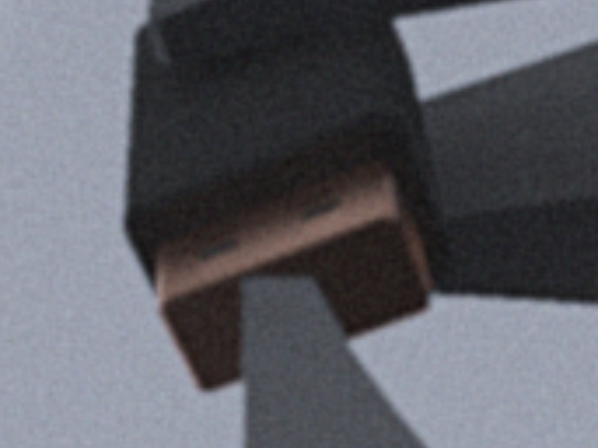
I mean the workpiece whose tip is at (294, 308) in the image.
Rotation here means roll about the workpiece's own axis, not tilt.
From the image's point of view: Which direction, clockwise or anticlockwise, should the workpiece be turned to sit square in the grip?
Clockwise
